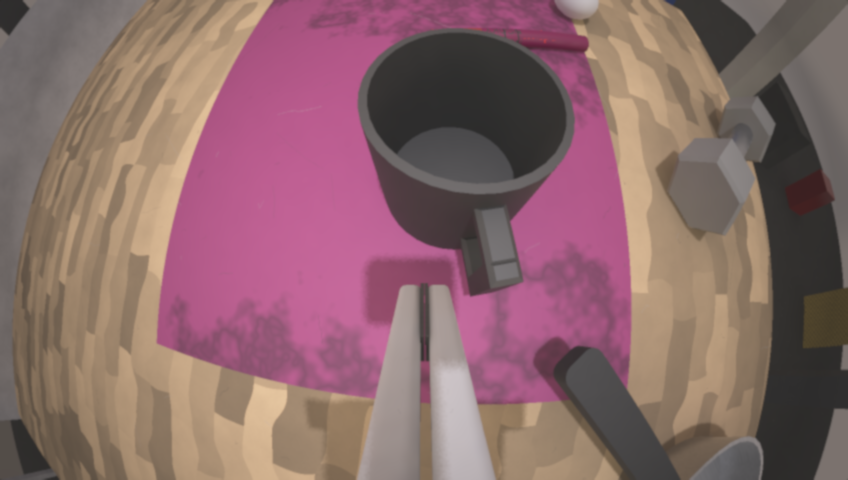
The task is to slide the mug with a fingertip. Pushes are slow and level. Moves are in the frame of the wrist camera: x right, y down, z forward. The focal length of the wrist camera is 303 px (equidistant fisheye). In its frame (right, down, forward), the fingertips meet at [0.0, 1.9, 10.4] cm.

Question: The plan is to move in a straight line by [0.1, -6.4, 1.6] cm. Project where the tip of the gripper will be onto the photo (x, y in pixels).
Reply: [425, 131]

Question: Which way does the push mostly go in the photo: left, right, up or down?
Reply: up

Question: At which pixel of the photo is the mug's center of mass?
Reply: [460, 164]

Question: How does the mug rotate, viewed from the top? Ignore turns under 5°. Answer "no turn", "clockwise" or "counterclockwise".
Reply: clockwise
